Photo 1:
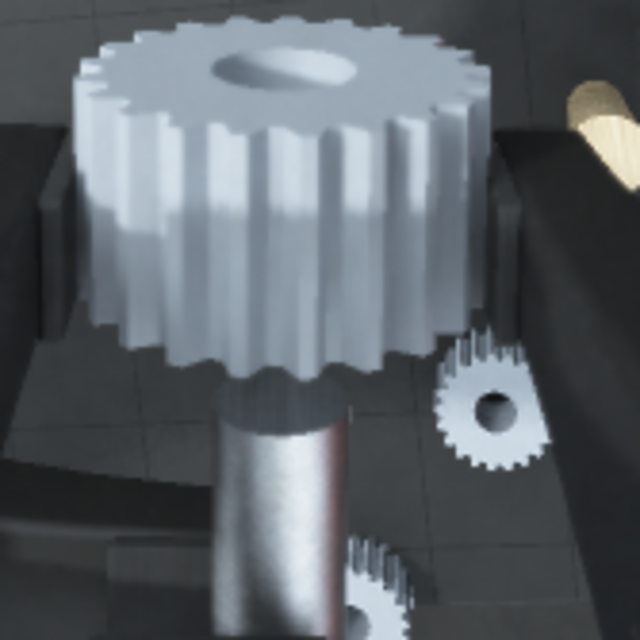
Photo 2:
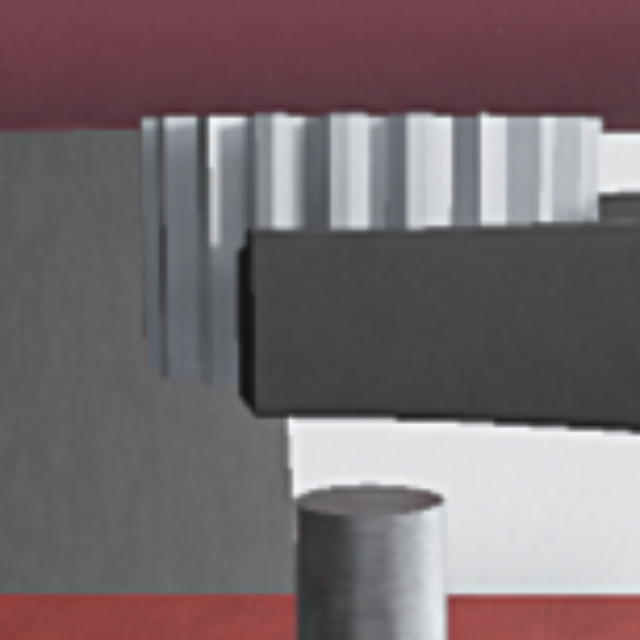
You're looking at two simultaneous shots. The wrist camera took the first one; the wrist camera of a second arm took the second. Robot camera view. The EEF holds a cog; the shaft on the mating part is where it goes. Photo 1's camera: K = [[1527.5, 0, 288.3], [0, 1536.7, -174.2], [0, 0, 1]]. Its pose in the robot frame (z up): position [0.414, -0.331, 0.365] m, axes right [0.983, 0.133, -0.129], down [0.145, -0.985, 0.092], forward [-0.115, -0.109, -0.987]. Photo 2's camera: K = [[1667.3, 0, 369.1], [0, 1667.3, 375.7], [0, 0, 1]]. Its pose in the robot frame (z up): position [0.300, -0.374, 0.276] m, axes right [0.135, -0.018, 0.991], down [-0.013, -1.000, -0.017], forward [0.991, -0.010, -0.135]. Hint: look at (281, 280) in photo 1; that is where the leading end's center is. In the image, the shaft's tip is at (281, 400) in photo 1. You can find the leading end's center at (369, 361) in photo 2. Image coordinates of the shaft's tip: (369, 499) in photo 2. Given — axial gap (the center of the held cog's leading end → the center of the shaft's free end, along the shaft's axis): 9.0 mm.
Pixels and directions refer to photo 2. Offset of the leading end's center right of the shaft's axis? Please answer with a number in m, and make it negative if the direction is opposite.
0.0000
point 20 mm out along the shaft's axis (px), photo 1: (283, 128)
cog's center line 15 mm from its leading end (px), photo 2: (369, 125)
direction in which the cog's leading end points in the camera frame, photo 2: [0.00, 0.99, 0.13]
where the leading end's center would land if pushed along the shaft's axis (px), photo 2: (369, 499)
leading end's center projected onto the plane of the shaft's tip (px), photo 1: (281, 400)
